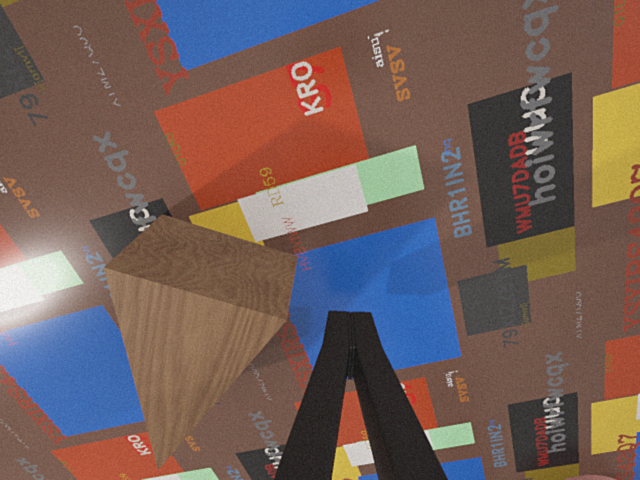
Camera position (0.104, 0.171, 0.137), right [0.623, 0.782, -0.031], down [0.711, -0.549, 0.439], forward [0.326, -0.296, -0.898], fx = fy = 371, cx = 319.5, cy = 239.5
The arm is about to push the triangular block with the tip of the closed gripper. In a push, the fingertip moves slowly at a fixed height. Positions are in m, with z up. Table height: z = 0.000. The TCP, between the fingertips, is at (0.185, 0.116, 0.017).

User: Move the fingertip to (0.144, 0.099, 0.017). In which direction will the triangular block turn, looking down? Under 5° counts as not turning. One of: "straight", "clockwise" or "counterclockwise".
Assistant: counterclockwise
